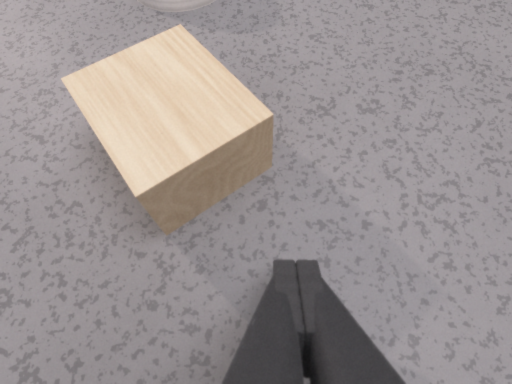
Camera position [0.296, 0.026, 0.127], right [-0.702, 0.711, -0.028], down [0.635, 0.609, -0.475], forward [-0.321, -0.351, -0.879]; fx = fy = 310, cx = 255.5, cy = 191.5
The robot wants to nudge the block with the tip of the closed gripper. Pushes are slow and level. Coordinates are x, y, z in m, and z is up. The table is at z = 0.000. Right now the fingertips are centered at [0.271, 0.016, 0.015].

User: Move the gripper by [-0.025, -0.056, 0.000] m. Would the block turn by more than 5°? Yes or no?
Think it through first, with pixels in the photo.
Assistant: The push goes from [294, 279] to [236, 150].
In the photo, it goes mostly up.
The center of mass is at [173, 125]. Projected to the push's height, it's at [175, 131].
The push's line passes right of the center of mass.
Pushing up, right of the center of mass, turns it counterclockwise.
Answer: Yes

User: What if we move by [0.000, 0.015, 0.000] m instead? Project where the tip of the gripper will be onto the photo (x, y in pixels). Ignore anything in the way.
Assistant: [326, 310]

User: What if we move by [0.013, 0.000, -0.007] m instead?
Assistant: [269, 309]
